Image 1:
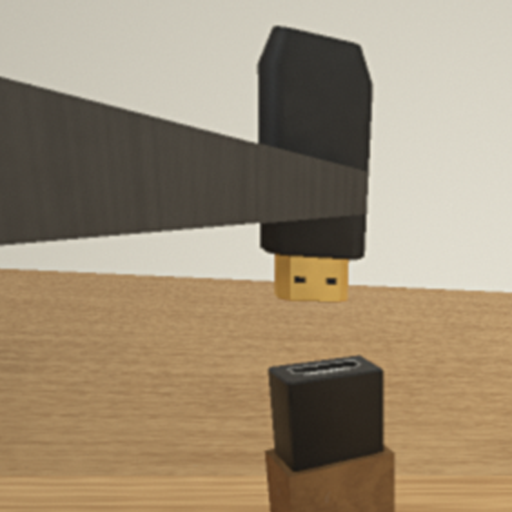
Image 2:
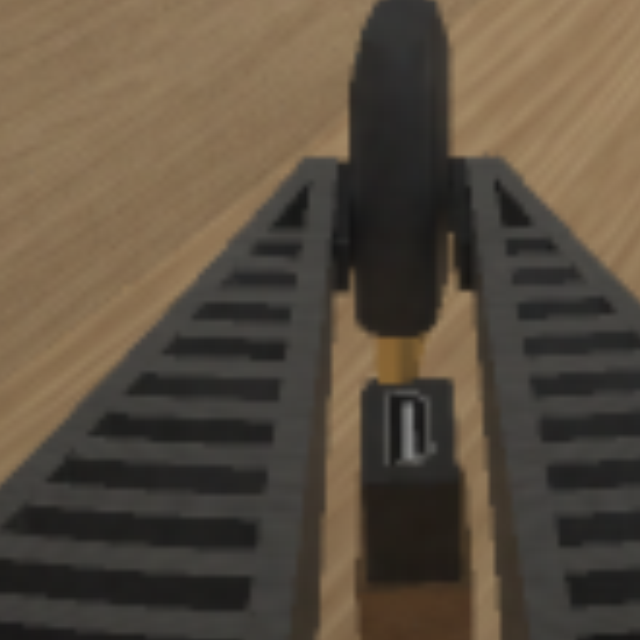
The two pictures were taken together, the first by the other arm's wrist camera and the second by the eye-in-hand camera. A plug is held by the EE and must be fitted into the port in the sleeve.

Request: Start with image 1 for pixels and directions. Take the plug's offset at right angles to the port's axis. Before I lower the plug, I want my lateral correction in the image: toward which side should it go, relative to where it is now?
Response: The right.

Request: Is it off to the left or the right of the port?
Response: left

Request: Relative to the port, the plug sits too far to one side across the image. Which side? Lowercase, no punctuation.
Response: left

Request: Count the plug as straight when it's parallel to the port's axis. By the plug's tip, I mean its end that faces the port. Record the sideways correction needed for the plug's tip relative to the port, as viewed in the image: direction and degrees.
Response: Right, 3.9°

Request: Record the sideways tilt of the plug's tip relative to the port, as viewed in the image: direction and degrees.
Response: Left, 3.9°
